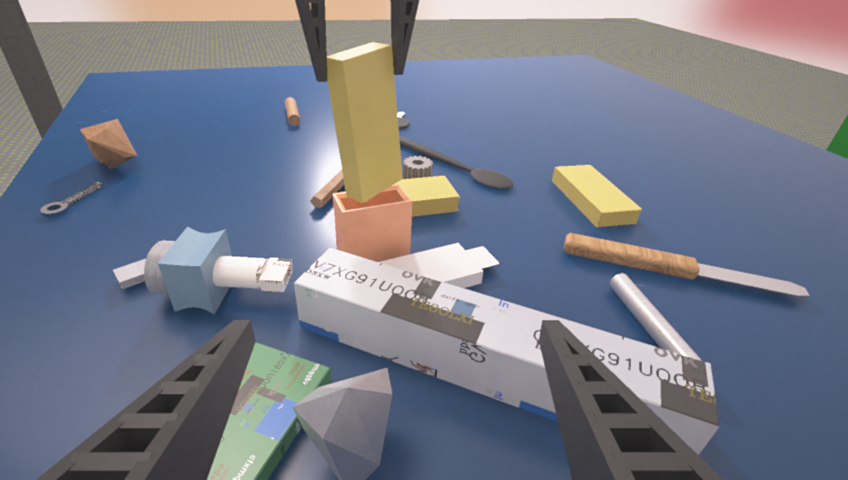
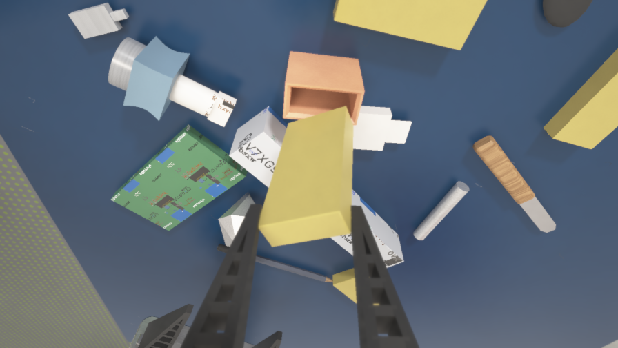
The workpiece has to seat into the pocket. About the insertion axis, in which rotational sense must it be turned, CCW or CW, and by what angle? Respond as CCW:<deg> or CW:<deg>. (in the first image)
CW:28
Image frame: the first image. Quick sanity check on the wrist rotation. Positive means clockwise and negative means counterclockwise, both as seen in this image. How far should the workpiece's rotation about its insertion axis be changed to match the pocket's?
28°
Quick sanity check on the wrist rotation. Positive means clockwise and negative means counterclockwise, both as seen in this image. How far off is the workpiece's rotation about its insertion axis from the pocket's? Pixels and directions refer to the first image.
-28°
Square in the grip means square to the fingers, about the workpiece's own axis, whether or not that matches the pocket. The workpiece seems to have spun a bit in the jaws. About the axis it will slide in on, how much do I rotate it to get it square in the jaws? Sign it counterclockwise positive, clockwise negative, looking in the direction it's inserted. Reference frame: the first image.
-23°
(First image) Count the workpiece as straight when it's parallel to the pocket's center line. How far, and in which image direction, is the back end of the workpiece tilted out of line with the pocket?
6° to the left
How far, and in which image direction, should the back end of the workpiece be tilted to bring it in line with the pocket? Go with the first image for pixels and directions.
6° to the right
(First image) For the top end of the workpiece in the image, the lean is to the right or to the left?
left
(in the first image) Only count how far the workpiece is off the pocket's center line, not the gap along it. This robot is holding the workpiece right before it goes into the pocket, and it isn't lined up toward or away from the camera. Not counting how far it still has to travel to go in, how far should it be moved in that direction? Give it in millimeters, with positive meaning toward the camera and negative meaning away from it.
-6.3 mm
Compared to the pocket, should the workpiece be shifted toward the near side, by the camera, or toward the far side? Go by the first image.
Toward the far side, 6.3 mm.
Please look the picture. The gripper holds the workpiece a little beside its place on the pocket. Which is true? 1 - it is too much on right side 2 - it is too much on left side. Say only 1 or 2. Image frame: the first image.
1
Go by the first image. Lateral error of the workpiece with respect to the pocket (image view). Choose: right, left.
Right
